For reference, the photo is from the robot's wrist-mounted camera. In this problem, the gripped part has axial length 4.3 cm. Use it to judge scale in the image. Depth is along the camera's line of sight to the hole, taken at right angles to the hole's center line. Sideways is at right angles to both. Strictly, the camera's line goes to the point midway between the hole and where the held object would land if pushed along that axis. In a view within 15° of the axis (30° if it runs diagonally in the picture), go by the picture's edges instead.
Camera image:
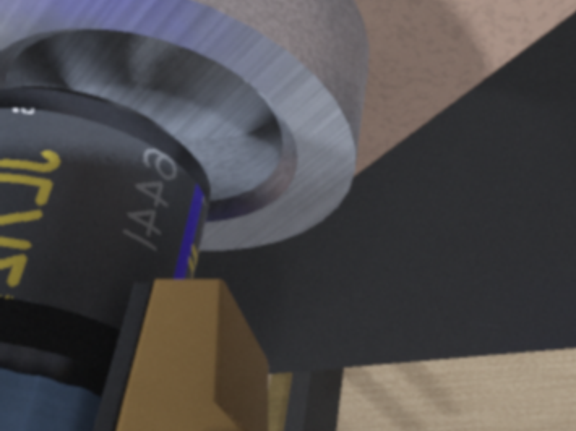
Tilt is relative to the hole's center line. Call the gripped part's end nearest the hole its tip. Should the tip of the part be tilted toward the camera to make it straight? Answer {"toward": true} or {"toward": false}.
{"toward": false}
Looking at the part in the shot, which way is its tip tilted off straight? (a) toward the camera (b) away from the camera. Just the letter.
a
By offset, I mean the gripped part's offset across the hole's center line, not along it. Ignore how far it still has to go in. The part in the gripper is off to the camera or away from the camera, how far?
Away from the camera, 3.8 mm.
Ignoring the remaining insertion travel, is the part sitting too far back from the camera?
Yes.
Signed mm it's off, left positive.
5.5 mm
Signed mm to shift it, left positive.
-5.5 mm
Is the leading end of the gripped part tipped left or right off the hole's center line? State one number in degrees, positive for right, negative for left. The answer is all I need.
-1
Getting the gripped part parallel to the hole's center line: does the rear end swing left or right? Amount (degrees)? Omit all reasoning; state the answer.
left, 1°
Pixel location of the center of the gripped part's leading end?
(84, 156)
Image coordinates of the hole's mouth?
(145, 139)
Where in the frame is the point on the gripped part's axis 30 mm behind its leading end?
(2, 408)
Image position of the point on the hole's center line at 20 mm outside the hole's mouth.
(99, 290)
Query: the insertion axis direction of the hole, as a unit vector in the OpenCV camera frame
[0.00, -0.83, 0.56]
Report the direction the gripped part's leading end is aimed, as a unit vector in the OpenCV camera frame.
[0.01, -0.85, 0.52]
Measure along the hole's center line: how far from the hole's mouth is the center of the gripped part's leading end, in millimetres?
2.2 mm
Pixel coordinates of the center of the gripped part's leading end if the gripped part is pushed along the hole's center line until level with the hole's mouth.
(89, 141)
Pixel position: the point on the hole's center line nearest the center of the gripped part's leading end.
(141, 153)
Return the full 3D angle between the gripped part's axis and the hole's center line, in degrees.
2°
